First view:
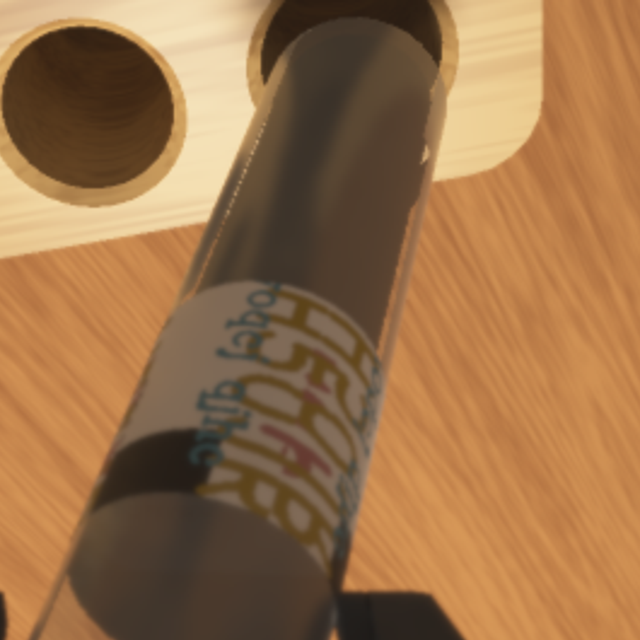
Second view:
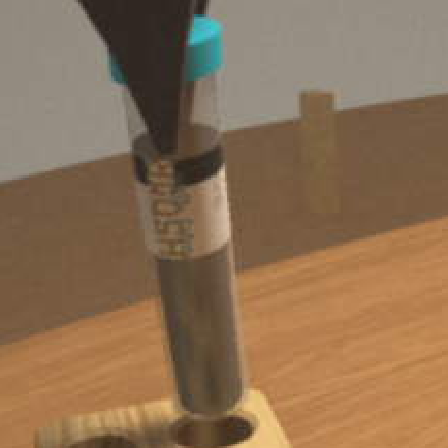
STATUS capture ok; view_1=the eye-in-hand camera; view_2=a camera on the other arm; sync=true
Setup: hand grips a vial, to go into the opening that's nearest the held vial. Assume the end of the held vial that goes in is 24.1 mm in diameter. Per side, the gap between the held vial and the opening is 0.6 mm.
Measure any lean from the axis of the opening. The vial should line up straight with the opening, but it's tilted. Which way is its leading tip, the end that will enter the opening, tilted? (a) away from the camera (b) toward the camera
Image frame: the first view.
a
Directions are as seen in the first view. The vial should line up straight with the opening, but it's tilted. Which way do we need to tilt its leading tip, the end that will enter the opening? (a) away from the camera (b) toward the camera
b
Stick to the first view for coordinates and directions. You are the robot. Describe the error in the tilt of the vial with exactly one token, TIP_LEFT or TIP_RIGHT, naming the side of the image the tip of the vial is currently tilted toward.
TIP_RIGHT
